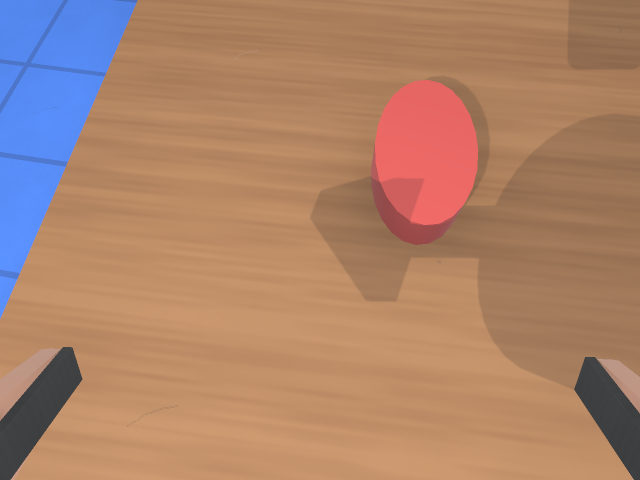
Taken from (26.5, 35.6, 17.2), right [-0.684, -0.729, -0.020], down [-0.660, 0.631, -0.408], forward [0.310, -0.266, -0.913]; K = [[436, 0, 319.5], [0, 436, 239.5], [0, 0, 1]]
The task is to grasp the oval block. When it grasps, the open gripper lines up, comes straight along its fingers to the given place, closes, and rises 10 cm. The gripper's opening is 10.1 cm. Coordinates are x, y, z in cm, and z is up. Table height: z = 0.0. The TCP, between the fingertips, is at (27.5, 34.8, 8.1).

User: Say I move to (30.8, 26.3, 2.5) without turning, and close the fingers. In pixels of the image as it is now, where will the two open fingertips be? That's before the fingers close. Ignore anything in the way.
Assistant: (298, 171) and (556, 173)

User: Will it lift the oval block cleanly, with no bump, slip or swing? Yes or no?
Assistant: No

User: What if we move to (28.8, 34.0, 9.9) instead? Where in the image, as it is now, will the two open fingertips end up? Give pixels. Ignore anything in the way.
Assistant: (30, 263) and (592, 271)

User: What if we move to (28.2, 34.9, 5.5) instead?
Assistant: (115, 361) and (502, 369)
